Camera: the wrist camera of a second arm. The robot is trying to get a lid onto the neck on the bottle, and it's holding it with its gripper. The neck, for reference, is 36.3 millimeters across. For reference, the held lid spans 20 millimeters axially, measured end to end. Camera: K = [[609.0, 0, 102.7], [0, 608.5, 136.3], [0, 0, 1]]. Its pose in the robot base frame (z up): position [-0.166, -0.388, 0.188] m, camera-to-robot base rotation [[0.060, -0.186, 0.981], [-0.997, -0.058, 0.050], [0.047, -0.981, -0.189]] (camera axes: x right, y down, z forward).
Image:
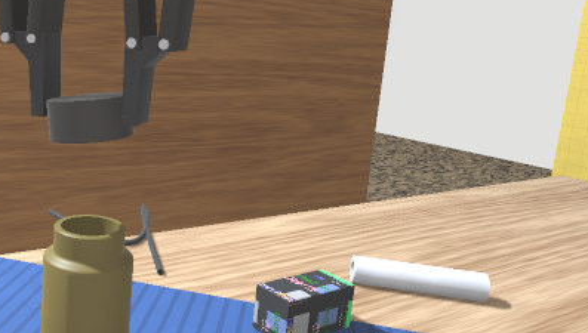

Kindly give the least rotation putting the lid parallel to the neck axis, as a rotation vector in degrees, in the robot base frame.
[7, -3, 0]
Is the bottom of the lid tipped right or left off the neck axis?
Right
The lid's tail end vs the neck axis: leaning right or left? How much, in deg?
Left, 7°
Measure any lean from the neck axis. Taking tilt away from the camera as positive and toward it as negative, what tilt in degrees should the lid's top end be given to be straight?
-3°
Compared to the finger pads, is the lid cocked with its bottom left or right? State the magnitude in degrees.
Right, 7°
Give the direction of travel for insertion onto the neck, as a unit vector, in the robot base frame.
[0.00, 0.00, -1.00]
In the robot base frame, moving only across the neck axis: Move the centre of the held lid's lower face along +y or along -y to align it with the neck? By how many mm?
-y, 1.0 mm
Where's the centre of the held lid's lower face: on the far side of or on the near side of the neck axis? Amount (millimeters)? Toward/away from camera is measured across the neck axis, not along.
Unclear from this view: probably between 2.0 mm to the near side and 8.0 mm to the far side. A closer look or another angle would help.
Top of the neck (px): (89, 225)
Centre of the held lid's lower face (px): (92, 136)
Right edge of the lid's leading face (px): (133, 133)
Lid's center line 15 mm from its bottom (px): (89, 106)
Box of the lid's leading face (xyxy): [50, 130, 133, 143]
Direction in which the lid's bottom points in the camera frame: [0.07, 0.99, 0.14]
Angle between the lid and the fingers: 7°
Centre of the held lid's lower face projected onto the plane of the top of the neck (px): (88, 225)
